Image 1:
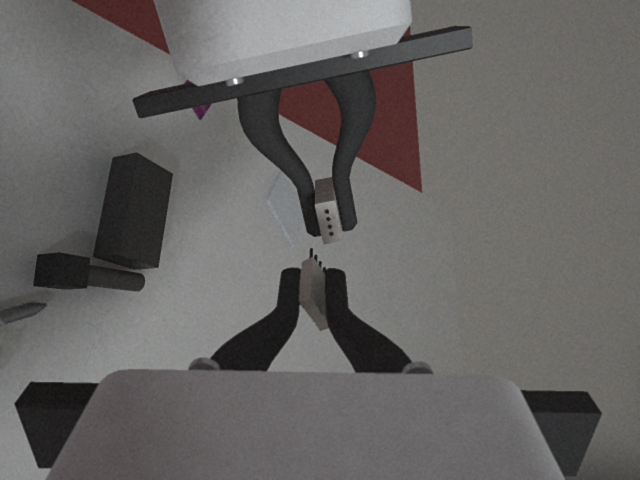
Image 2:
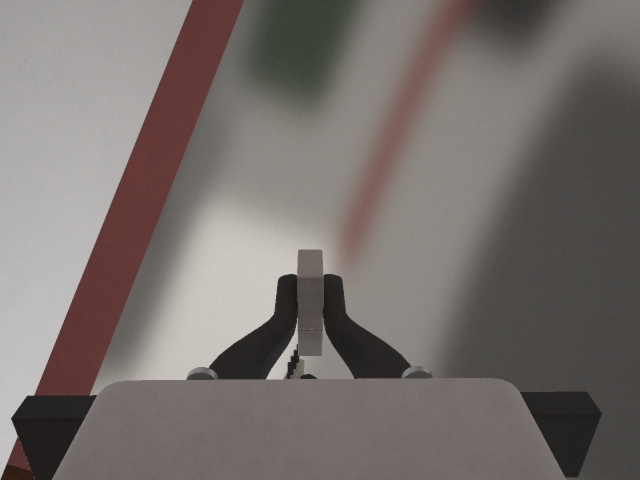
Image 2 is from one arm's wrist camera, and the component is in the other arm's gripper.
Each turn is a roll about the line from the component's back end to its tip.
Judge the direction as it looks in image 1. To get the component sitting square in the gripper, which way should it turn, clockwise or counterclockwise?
clockwise
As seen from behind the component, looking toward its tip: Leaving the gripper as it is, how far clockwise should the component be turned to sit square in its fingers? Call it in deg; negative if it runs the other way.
31
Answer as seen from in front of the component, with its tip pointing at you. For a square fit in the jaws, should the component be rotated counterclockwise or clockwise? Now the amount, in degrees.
counterclockwise, 31°
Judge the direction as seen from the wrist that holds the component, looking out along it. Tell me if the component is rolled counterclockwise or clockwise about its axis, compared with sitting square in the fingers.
counterclockwise
